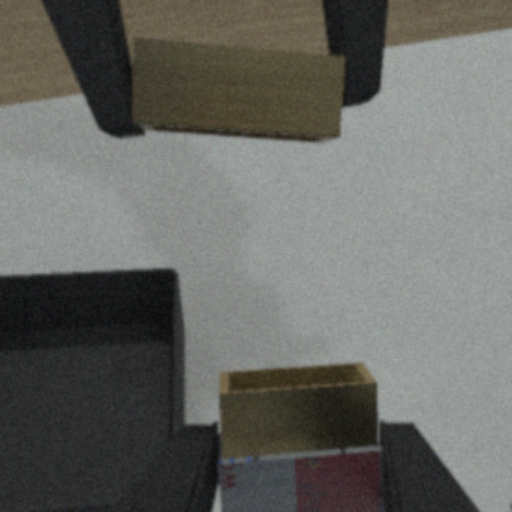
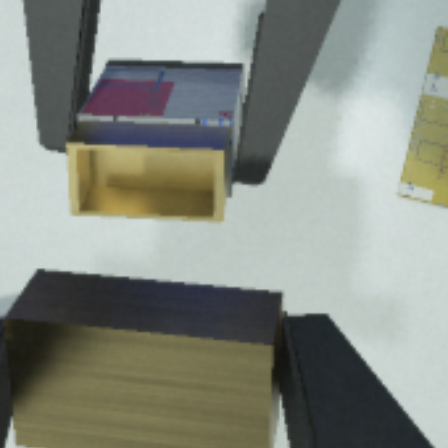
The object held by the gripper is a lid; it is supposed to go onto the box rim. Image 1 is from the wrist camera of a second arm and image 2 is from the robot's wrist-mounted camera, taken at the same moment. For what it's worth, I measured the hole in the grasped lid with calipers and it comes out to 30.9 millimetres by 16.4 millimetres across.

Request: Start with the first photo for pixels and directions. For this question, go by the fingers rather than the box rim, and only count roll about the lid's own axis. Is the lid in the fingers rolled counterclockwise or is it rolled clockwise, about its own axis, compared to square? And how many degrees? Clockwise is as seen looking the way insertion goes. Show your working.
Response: Across its leading end, its midline runs from (139, 127) to (331, 141)
Square in the fingers, that would run from (139, 127) to (331, 141)
So it's rolled about 0°
=> 0°
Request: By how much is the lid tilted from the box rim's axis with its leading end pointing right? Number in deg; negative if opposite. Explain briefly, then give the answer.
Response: Leading end at (237, 134)
10 mm back along its center line: (239, 78)
If it were straight, that would be at (234, 78)
The difference has a component of 4.9 px right
At about 5.5 px/mm, that's 4.9 / 5.5 = 0.9 mm
Its back end leans asin(0.9 / 10) = 5° that way, so its leading end points left
=> -5
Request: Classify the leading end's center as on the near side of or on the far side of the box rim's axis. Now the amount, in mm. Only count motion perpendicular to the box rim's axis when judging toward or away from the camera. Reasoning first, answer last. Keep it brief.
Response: The first photo: leading end at (237, 134), box rim at (295, 376)
The second photo: leading end at (159, 342), box rim at (145, 183)
Let g be the gap along the axis, d the offset away from the first photo's camera, and s the offset to the right in the first photo
s ≈ -8.8 mm
In the first photo it looks 45.1 mm out along the axis: 0.96 g + 0.28 d + 0.01 s = 45.1
In the second photo it looks 20.9 mm out along the axis: 0.44 g + 0.87 d + 0.24 s = 20.9
Solving: g = 46.2 mm, d = 3.1 mm
=> 3.1 mm to the far side
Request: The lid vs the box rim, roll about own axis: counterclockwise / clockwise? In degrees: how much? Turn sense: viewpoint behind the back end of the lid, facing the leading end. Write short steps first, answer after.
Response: Across its leading end, its midline runs from (139, 127) to (331, 141)
Matched to the box rim, that would run from (140, 127) to (331, 141)
So it's rolled about 0°
=> 0°
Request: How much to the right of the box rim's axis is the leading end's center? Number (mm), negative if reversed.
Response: -8.8
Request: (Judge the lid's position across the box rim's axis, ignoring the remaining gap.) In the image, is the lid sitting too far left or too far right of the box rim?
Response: Left
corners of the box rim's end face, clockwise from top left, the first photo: (219, 371), (362, 362), (377, 382), (218, 393)
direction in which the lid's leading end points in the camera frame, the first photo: [-0.06, 0.98, 0.17]
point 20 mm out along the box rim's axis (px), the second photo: (128, 232)
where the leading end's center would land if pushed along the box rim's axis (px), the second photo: (191, 203)
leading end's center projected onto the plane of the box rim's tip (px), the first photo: (250, 374)
